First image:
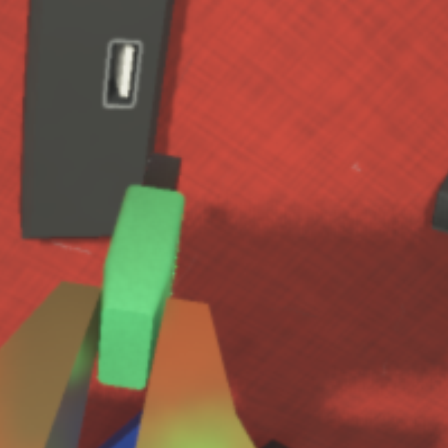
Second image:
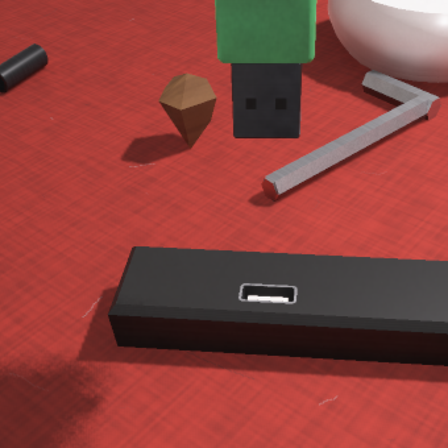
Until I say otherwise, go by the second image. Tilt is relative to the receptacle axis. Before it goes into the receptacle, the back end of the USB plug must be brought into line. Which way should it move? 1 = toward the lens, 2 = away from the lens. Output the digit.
1
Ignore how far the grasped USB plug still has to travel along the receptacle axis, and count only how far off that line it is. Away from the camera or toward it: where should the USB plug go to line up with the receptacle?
Away from it
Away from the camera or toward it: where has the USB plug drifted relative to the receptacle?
Toward it
